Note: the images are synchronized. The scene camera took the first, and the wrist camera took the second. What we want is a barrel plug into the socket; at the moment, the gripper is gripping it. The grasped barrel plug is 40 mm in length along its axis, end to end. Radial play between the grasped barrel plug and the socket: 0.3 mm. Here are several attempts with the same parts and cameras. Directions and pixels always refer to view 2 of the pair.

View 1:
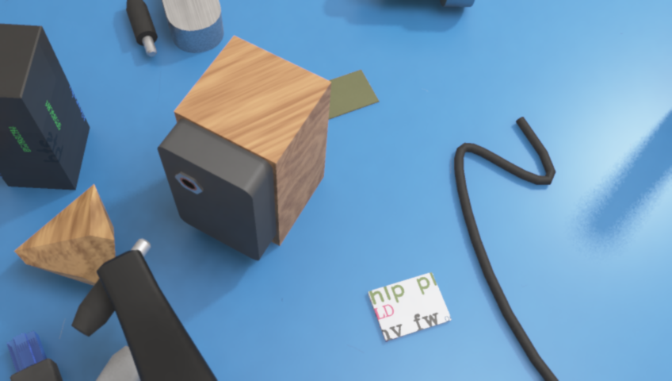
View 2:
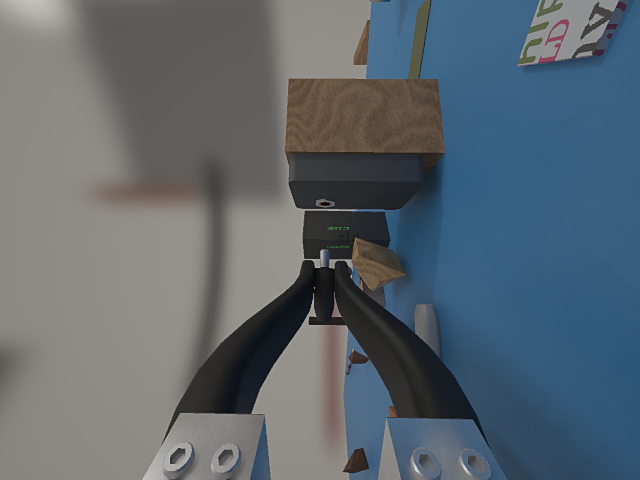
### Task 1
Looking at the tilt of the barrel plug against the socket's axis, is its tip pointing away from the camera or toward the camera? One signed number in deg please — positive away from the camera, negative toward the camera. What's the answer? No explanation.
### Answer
0
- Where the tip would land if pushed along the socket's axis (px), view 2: (325, 203)

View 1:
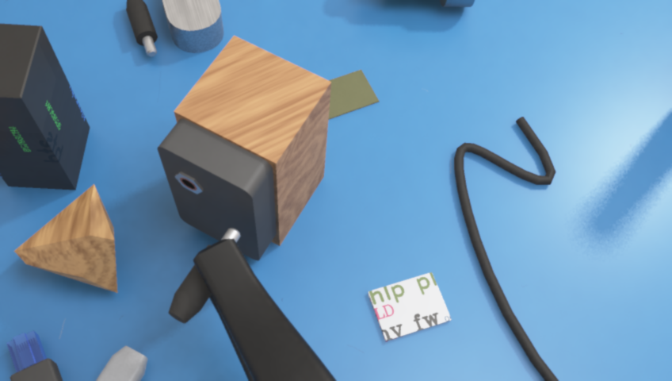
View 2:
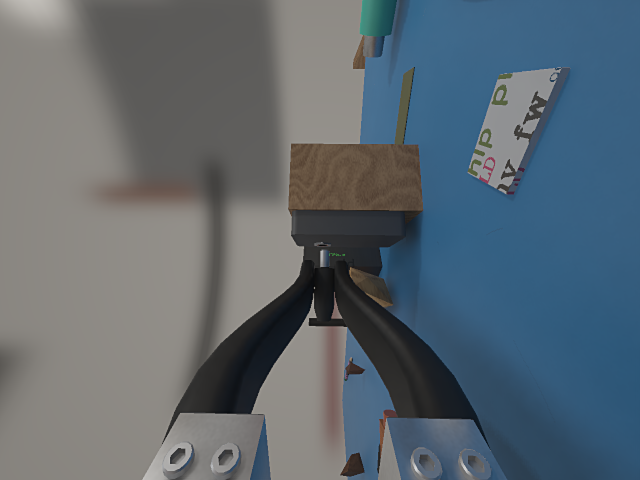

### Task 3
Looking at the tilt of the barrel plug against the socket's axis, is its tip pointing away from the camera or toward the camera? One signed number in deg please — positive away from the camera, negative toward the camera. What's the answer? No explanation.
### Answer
0
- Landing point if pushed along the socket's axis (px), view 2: (324, 237)

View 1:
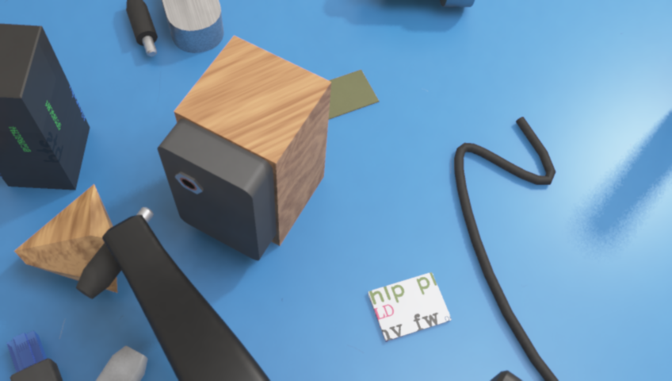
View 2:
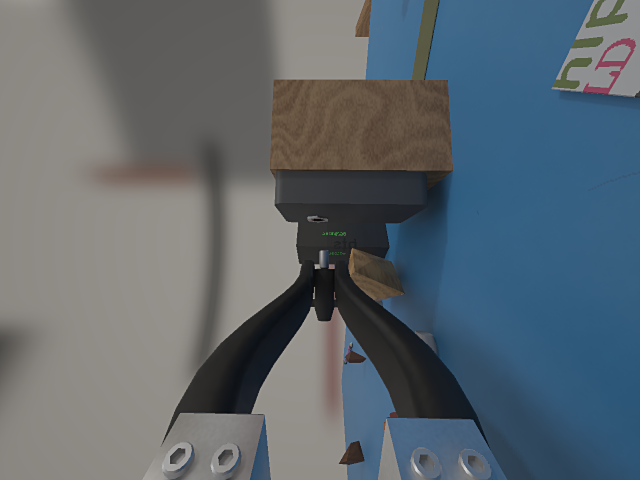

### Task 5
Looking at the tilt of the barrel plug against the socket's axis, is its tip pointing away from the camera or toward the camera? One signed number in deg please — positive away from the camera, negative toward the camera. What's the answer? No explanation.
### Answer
-1
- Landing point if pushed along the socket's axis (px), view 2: (324, 223)

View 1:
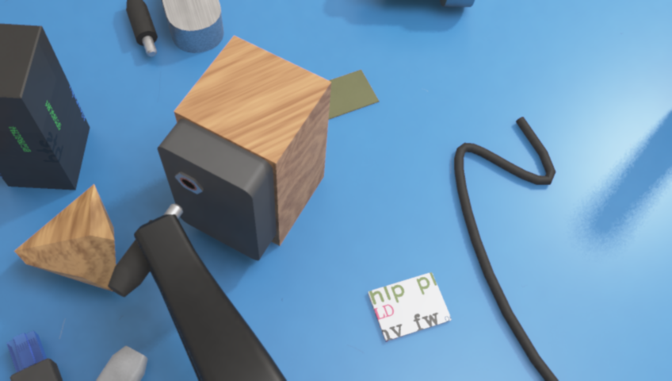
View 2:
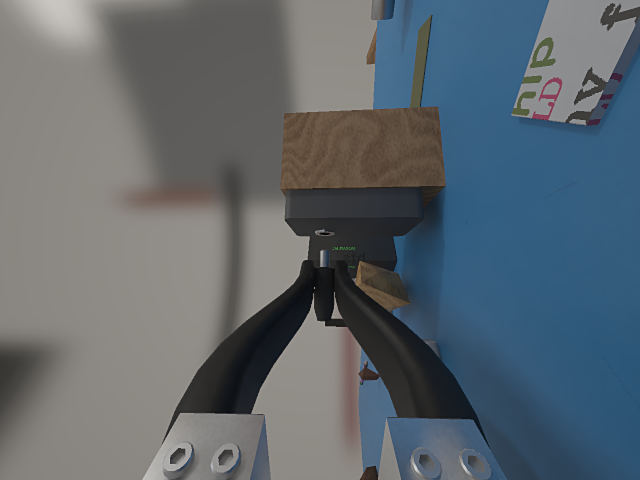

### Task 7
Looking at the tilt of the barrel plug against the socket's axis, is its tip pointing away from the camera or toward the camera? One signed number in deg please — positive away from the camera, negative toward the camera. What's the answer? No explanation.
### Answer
0
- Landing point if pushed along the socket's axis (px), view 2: (324, 232)

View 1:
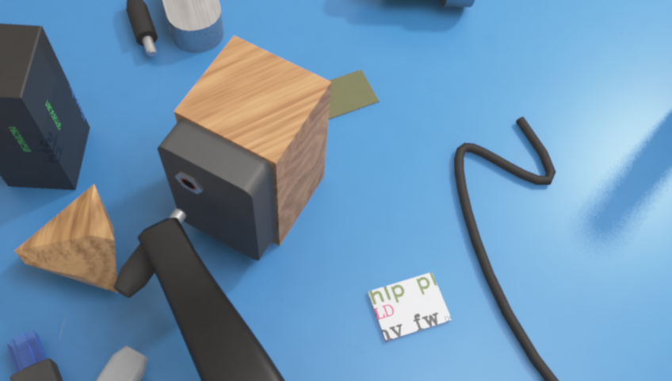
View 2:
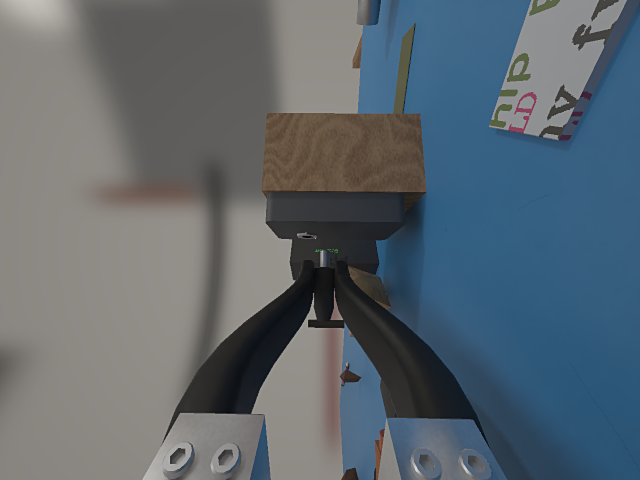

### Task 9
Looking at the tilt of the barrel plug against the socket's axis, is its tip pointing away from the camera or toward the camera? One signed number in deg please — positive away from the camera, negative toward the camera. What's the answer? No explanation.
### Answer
0
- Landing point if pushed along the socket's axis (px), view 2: (325, 236)

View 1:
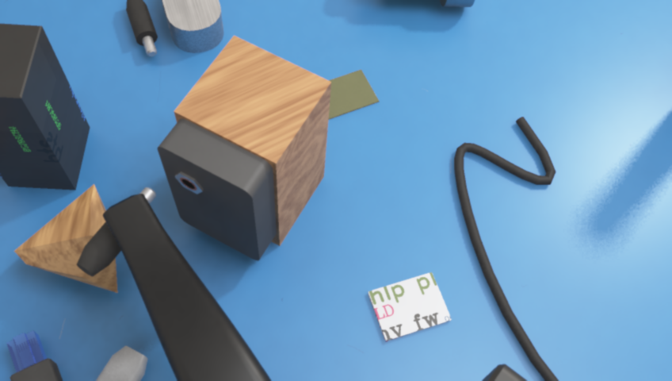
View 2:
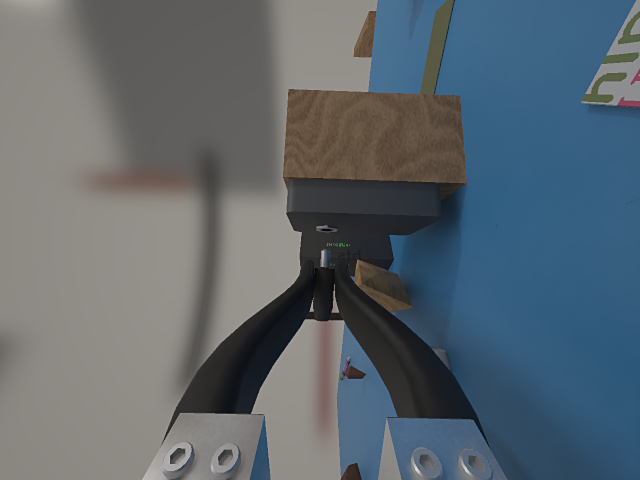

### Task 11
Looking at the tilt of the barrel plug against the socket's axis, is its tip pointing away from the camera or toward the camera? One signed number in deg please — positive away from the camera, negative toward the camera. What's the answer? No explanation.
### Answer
-2
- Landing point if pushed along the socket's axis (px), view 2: (326, 233)
